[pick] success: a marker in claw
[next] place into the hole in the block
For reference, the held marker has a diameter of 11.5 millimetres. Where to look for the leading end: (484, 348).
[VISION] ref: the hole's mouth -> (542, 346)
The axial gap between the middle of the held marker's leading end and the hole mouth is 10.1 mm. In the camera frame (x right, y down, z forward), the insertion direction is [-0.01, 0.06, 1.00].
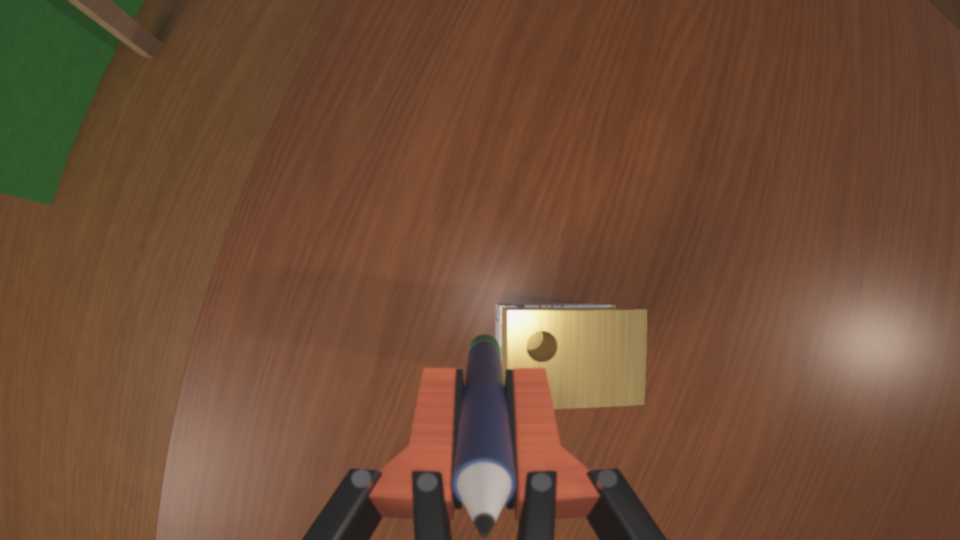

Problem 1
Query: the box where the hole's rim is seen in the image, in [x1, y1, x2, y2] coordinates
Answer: [526, 330, 557, 362]
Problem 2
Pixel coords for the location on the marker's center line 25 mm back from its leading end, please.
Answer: (484, 368)
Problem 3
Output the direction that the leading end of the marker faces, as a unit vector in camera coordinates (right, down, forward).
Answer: [0.00, -0.10, 1.00]
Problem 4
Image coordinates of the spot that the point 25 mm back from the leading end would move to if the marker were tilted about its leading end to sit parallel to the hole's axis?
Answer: (485, 357)
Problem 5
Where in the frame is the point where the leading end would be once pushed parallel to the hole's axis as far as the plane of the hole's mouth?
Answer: (484, 345)
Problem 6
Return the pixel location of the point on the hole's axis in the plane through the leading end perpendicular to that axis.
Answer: (545, 349)
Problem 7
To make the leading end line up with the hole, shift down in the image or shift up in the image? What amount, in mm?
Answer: 0.5 mm down
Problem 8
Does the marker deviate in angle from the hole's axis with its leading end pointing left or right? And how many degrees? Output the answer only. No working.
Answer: 1 degree right
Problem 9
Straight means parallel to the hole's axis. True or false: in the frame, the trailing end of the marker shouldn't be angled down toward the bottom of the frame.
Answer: True
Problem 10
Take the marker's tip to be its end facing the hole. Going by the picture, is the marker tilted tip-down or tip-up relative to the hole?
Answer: tip-up
